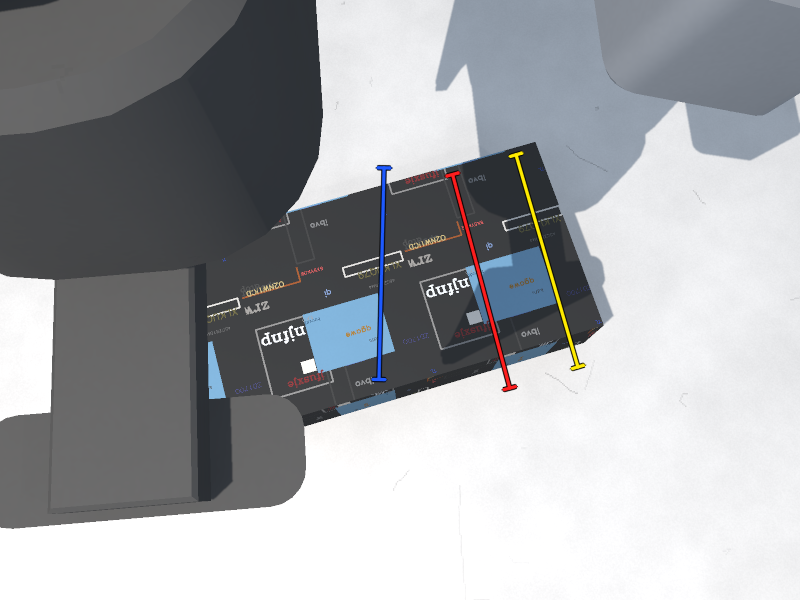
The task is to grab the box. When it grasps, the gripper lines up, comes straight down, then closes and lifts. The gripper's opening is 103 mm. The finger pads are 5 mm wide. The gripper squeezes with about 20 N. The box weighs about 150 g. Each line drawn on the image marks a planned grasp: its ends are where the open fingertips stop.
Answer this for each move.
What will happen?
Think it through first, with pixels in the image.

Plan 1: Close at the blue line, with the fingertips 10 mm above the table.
Open fingertips: [378, 379] and [384, 167]
Way in: a finger hits the box at [380, 373].
Answer: A finger hits the box on the way in.
